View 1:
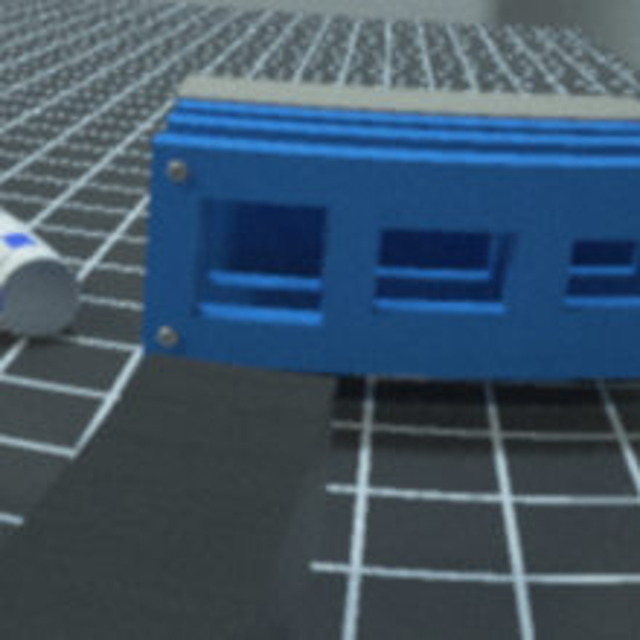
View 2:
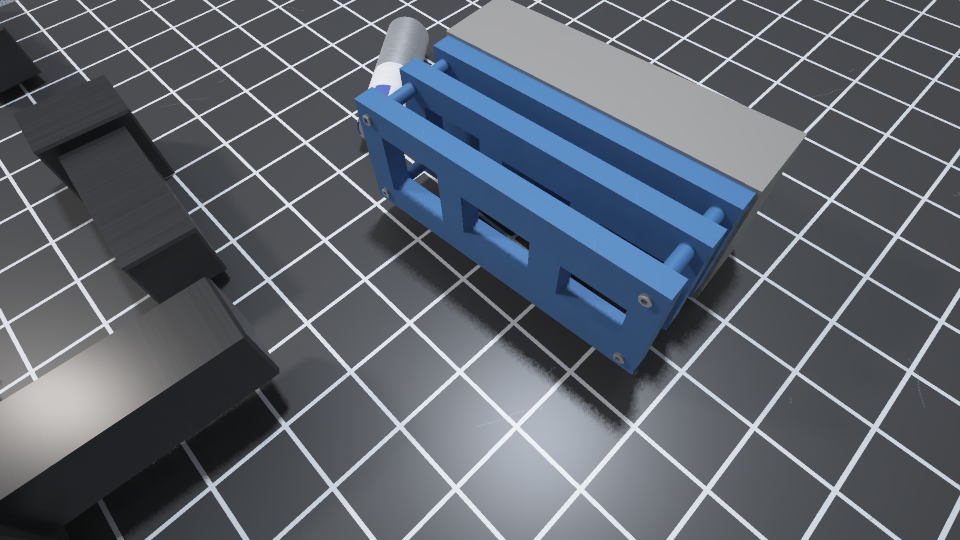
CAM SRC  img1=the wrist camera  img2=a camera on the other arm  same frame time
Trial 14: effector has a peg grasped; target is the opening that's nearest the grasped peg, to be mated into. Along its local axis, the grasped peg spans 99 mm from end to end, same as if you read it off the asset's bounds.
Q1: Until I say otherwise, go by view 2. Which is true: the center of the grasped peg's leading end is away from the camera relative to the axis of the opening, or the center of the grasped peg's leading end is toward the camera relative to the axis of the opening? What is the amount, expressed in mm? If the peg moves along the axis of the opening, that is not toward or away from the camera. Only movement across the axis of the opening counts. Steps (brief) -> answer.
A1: View 2: tip at (245, 324), opening at (413, 182)
View 1: tip at (239, 441), opening at (261, 263)
Let g be the gap along the axis, d the offset away from view 2's camera, and s the offset downward in view 2
s ≈ 1.8 mm
In view 2 it looks 65.3 mm out along the axis: 0.91 g + 0.41 d = 65.3
In view 1 it looks 25.8 mm out along the axis: 0.33 g + 0.79 d + 0.52 s = 25.8
Solving: g = 70.9 mm, d = 1.8 mm
=> away, 1.8 mm

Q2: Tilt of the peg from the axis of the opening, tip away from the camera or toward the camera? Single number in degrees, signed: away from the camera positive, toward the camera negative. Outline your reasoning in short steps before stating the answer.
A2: If it were straight, the peg would be seen about 88° from end-on
It's seen about 94° from end-on
Its back end leans 94 - 88 = 6° away from the camera, so its tip points toward the camera
=> -6

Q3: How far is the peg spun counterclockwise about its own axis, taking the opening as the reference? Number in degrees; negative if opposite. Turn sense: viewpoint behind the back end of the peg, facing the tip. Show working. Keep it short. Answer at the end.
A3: Across its tip, its midline runs from (228, 299) to (264, 352)
Matched to the opening, that would run from (228, 298) to (264, 352)
So it's rolled about 1° counterclockwise
=> 1

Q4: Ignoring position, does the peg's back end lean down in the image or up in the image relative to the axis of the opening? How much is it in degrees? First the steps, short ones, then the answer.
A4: Tip at (245, 324)
50 mm back along its center line: (77, 436)
If it were straight, that would be at (84, 455)
The difference has a component of 20.3 px up in the image
At about 3.93 px/mm, that's 20.3 / 3.93 = 5.2 mm
Its back end leans asin(5.2 / 50) = 6° that way, so its tip points down in the image
=> up, 6°

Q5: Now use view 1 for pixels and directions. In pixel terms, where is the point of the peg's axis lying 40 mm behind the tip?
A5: (157, 609)

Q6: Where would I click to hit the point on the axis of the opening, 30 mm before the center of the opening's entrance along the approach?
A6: (253, 319)

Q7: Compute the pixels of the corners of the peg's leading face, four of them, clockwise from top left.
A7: (160, 356), (330, 380), (316, 521), (155, 495)

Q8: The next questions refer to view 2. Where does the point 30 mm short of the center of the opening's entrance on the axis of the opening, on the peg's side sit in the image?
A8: (347, 235)

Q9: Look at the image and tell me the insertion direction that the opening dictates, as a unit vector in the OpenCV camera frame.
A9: [0.66, -0.64, 0.40]

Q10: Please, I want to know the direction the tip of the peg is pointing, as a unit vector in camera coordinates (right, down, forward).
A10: [0.77, -0.56, 0.31]

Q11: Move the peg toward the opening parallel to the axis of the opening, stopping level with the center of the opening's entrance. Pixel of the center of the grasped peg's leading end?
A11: (415, 187)

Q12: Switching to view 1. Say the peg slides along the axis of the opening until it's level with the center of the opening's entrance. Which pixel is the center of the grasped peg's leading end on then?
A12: (263, 275)

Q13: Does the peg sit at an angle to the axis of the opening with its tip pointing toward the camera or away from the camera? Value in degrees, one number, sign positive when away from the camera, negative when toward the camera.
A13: -2

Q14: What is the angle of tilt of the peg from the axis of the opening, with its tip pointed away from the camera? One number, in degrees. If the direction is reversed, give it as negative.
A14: -2
